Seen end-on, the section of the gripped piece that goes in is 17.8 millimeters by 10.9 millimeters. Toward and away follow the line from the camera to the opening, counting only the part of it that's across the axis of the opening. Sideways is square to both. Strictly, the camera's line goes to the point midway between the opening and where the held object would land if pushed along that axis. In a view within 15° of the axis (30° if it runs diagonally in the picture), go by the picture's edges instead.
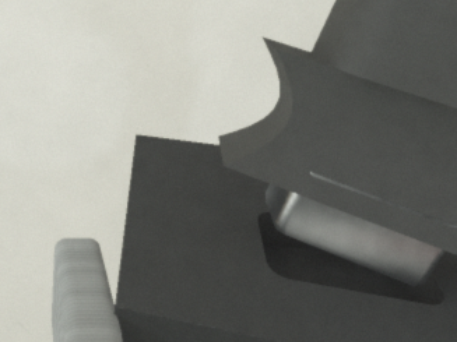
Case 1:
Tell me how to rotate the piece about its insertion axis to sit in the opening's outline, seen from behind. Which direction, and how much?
Counterclockwise, 5 degrees

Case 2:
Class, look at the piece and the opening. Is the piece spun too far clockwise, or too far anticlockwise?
clockwise

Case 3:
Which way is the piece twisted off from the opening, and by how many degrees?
Clockwise, 5°

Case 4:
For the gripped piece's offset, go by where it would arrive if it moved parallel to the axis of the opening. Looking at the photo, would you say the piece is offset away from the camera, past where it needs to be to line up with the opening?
No

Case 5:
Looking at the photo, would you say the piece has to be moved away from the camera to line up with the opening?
Yes

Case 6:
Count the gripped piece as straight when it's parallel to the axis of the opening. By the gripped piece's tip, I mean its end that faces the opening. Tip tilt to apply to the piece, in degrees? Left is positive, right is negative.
-8°

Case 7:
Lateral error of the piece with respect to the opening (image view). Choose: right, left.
Left

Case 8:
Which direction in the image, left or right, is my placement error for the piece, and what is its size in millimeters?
Left, 1.2 mm

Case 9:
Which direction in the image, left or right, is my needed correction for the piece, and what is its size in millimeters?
Right, 1.2 mm

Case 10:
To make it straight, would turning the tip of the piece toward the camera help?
No
